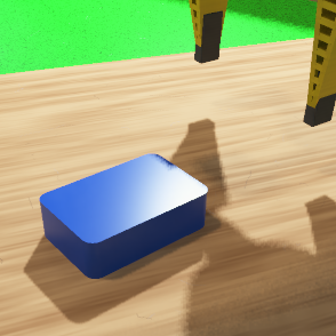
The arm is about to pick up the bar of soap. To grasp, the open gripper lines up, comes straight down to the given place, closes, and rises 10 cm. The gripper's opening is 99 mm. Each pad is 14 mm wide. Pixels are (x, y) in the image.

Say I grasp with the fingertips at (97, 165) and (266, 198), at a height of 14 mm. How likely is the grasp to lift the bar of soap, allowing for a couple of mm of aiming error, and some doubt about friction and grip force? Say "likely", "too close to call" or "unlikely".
unlikely
